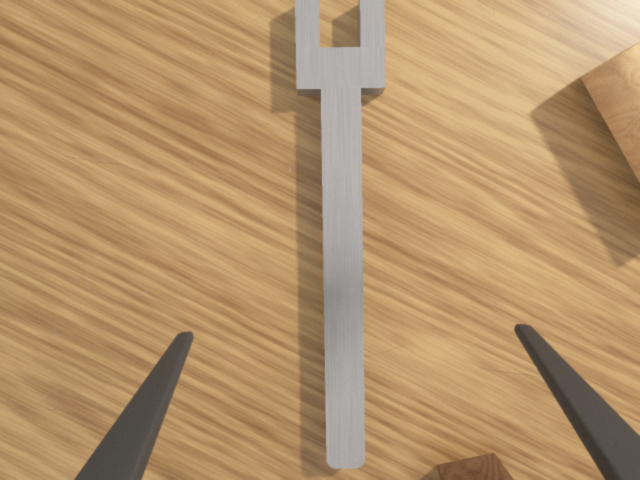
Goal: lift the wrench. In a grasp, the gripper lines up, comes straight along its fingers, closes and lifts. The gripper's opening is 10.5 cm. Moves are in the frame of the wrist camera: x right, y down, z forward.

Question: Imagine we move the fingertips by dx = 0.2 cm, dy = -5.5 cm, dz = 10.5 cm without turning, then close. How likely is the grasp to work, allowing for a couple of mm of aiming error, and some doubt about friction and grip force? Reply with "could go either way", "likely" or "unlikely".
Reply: unlikely
